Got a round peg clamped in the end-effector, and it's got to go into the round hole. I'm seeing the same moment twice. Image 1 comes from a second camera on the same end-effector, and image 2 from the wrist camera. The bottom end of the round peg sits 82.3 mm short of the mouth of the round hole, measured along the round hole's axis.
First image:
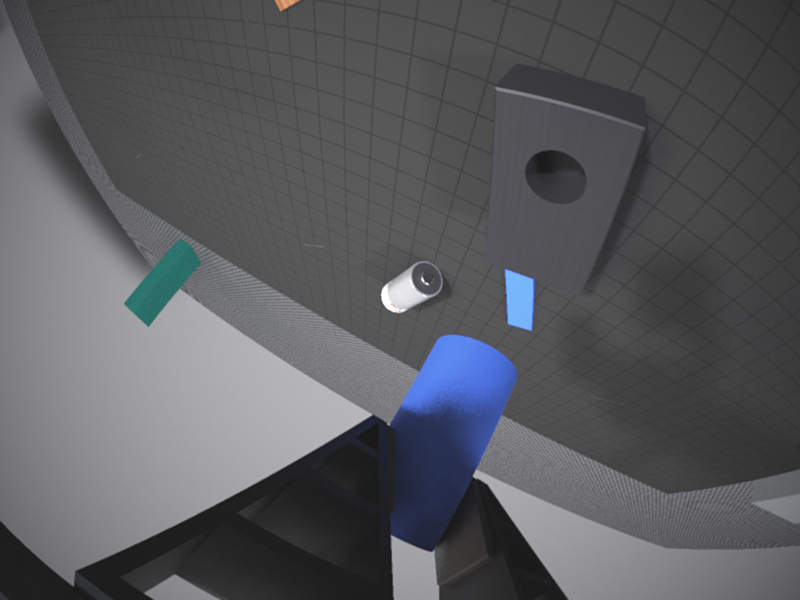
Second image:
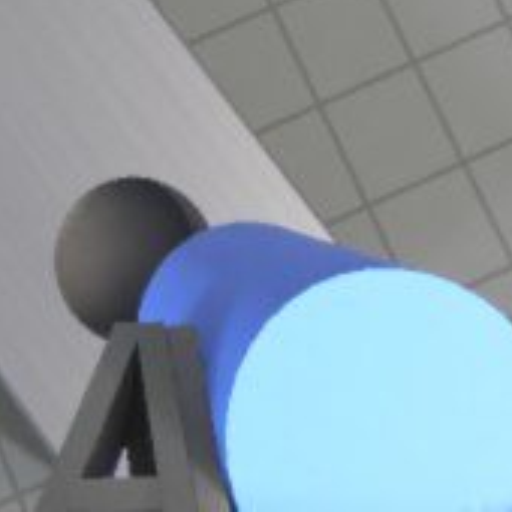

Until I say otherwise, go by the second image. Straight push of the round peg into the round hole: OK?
Yes. It's lined up and straight, so slide it straight in.
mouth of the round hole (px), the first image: (555, 178)
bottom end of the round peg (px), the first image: (475, 362)
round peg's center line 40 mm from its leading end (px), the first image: (398, 509)
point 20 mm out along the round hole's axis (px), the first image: (543, 209)
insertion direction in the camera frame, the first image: [0.48, -0.75, 0.46]
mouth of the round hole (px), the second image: (136, 261)
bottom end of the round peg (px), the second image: (253, 342)
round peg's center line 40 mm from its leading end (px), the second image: (374, 431)
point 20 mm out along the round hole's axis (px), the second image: (154, 275)
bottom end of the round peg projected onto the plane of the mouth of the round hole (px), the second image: (139, 260)
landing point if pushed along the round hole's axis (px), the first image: (554, 177)
